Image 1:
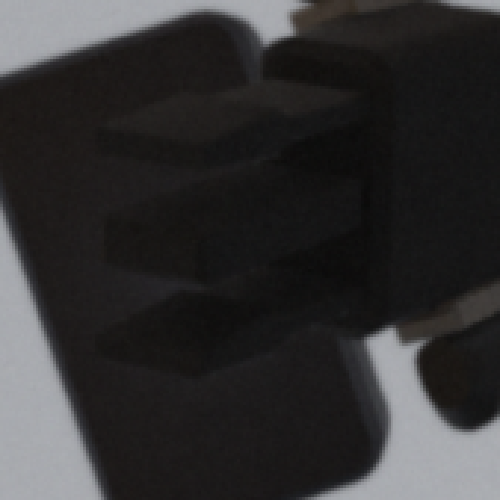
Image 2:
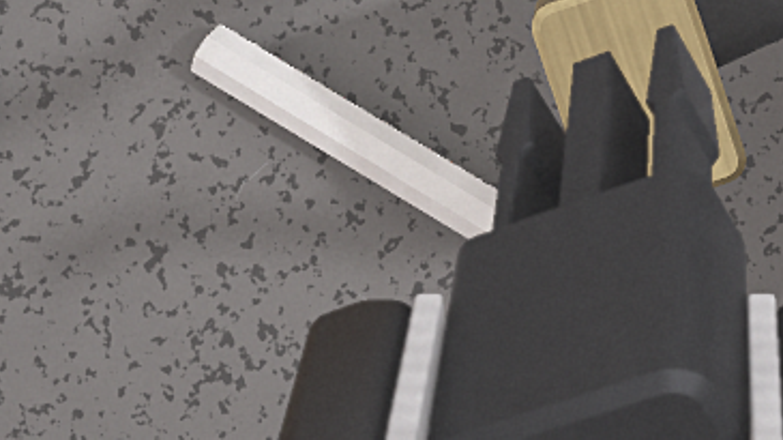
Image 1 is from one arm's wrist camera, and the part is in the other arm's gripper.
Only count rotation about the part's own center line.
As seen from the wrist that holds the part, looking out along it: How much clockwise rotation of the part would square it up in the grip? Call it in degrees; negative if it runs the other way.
24

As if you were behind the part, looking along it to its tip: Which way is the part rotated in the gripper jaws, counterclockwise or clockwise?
counterclockwise

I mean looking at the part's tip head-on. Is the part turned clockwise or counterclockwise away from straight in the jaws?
clockwise
